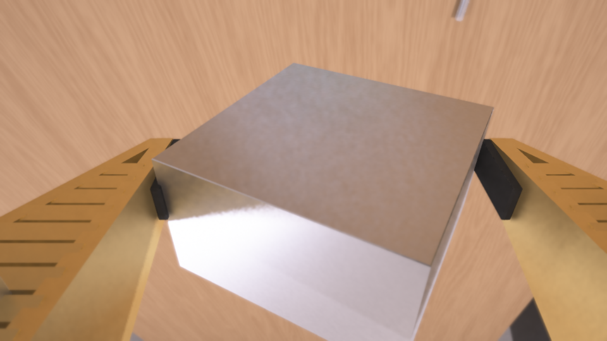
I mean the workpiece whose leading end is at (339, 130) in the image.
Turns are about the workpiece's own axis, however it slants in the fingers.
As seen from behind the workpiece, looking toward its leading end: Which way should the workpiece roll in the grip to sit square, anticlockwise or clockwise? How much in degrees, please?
Clockwise, 29°
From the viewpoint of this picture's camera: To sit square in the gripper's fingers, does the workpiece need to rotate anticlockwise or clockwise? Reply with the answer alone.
Anticlockwise
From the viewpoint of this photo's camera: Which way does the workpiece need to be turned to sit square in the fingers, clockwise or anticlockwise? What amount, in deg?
Anticlockwise, 29°
